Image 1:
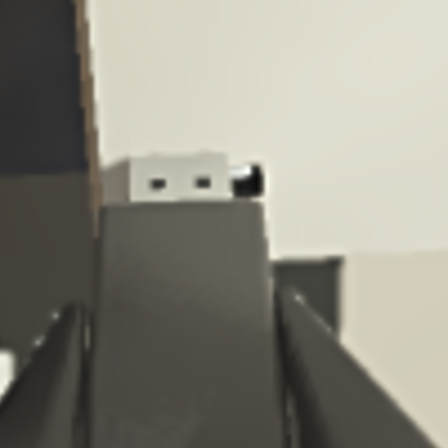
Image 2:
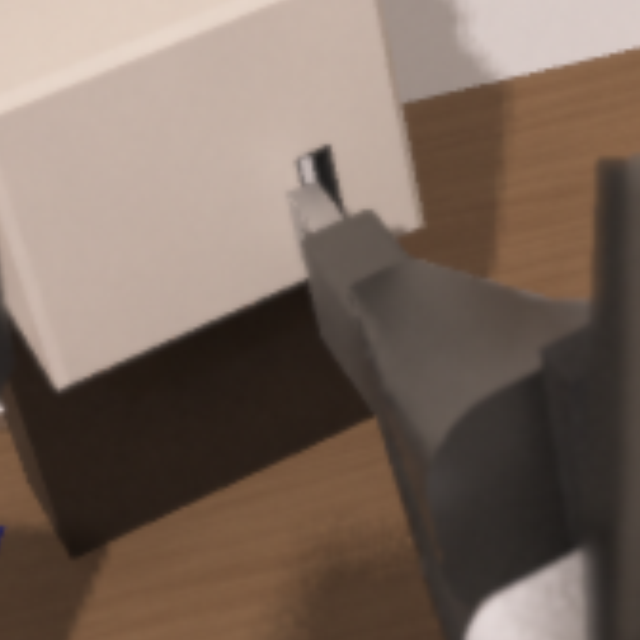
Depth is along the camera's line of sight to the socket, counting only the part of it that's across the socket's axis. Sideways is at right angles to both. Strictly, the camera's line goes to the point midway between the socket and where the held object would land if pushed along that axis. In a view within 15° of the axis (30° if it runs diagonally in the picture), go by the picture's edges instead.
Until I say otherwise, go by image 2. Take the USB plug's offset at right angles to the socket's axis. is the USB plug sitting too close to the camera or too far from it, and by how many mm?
too far from the camera, 3 mm
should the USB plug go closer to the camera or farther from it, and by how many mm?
closer to the camera, 3 mm
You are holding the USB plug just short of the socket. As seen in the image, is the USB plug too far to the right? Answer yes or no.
No
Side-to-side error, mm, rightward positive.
-4 mm
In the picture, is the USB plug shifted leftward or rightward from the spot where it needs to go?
It's shifted leftward.
